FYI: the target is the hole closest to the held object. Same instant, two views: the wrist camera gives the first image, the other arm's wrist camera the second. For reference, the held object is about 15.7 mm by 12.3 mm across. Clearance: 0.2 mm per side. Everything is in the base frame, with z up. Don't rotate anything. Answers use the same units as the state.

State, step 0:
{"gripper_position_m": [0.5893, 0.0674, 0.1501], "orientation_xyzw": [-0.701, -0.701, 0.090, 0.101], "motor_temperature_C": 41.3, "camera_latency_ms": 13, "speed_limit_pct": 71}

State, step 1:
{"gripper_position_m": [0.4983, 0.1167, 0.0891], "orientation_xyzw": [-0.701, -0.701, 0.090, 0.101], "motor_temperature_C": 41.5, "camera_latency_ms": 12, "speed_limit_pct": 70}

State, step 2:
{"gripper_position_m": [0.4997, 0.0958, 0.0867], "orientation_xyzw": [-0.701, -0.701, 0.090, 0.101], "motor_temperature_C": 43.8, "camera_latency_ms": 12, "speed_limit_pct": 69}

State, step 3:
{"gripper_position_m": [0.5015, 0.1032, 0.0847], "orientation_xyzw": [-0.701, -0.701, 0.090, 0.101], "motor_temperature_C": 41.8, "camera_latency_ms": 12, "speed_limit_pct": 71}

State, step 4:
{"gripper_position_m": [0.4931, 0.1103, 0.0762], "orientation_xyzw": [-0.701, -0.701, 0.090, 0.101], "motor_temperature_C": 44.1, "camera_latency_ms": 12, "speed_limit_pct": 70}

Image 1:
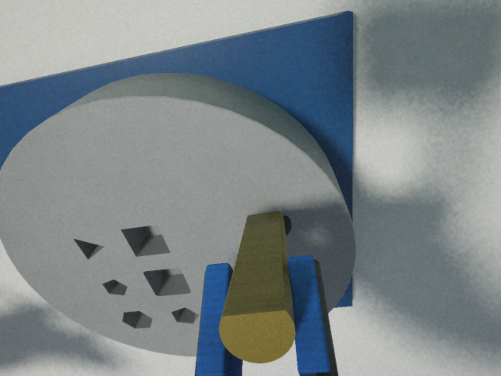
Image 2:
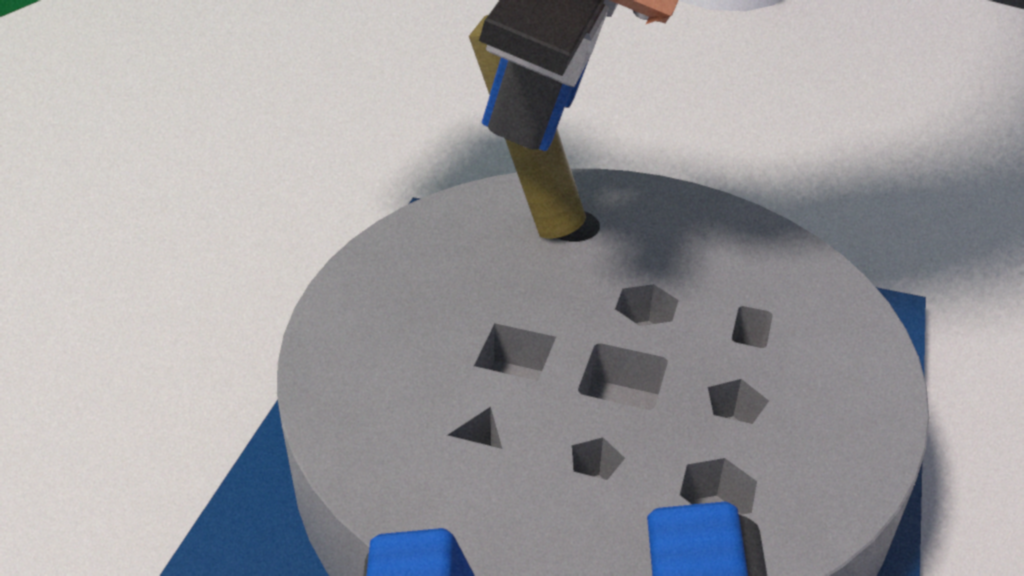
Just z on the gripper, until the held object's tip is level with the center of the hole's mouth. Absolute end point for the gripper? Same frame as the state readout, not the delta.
[0.4931, 0.1103, 0.0744]

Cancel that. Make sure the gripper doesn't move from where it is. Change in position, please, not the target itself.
[0.0000, 0.0000, 0.0000]

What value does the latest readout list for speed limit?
70%

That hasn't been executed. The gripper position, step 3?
[0.5015, 0.1032, 0.0847]

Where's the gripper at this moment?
[0.4931, 0.1103, 0.0762]
